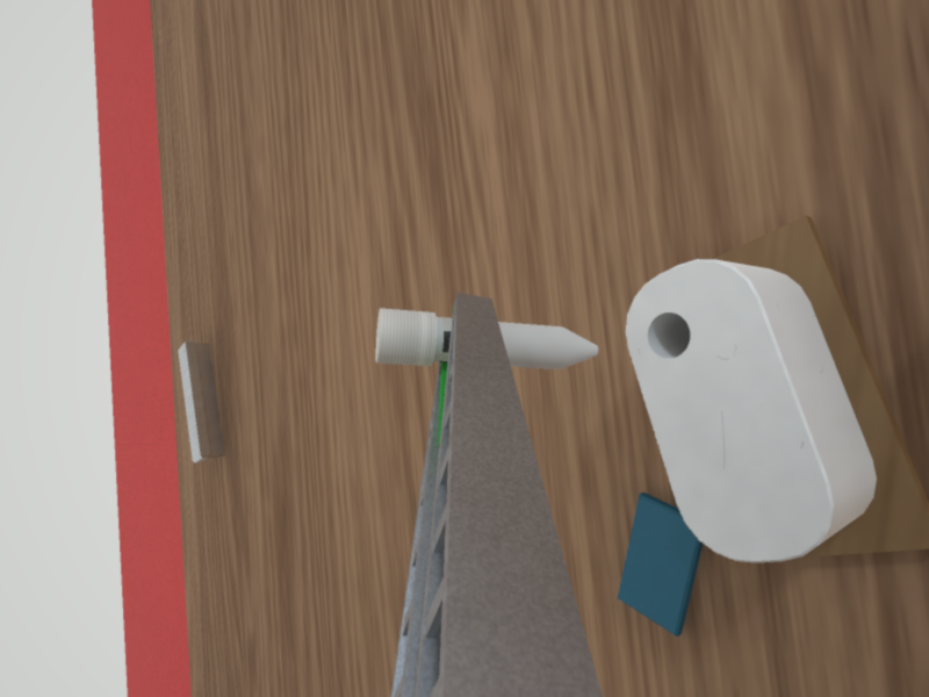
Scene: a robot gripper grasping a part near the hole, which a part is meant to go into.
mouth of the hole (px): (668, 335)
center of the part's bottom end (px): (596, 350)
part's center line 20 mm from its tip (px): (500, 344)
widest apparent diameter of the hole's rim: 46 px
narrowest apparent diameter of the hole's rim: 42 px
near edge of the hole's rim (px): (690, 334)
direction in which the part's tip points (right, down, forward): [0.98, 0.06, 0.20]
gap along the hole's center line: 8 mm
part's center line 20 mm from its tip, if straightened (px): (529, 353)
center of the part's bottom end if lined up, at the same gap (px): (647, 335)
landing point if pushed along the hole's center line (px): (617, 349)

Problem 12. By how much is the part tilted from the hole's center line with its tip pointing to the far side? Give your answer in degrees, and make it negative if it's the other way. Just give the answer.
-30

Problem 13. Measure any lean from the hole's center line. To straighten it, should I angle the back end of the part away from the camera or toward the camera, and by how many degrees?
Toward the camera, 30 degrees

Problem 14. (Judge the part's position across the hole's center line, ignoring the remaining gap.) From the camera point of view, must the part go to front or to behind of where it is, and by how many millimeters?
To front, 12 mm

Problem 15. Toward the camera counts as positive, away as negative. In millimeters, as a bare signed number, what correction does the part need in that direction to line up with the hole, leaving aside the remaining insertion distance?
12

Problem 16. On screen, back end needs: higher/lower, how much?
Lower, 5°

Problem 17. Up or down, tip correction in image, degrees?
Up 5°
